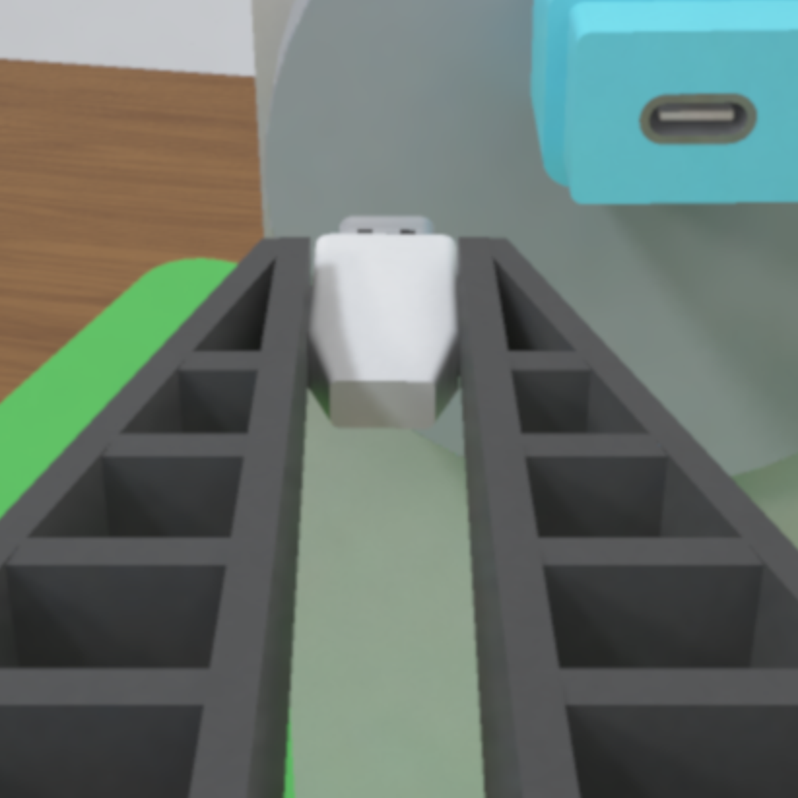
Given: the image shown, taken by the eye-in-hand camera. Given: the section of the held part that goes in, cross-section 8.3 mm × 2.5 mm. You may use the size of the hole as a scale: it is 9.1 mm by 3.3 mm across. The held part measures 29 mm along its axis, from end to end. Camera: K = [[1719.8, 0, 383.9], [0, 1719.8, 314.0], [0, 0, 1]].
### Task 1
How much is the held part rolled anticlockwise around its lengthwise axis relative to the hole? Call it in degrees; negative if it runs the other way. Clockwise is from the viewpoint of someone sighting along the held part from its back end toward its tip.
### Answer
-1
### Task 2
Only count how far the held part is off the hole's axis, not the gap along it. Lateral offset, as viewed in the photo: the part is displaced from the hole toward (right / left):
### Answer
Left
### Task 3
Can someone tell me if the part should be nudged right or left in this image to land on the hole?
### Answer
It should be nudged right.
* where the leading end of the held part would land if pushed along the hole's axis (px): (387, 171)
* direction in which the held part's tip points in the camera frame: [0.01, -0.49, 0.87]
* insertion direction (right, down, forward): [0.00, -0.49, 0.87]
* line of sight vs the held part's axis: 27°
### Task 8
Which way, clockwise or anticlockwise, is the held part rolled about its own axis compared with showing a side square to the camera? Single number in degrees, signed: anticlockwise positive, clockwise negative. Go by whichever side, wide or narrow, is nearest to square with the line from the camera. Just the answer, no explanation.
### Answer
1
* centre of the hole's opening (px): (698, 119)
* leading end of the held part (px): (386, 228)
